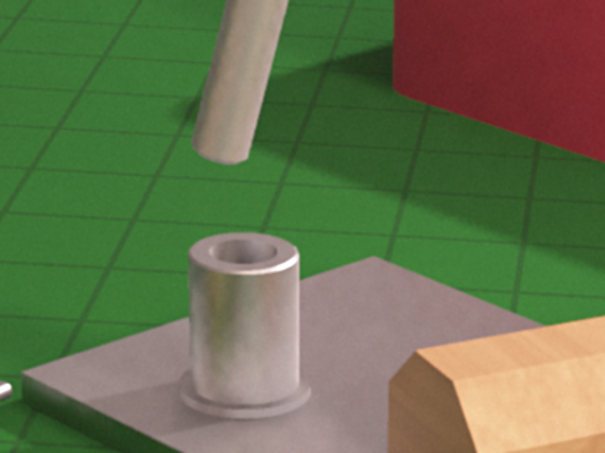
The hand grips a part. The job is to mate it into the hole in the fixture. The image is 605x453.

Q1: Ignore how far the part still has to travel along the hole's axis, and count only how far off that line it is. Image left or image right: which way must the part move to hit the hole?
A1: Image right

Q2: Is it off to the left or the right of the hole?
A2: left

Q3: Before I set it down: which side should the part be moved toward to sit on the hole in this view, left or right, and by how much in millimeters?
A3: Right, 3.9 millimeters

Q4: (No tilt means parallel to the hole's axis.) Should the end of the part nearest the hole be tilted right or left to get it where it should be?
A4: right
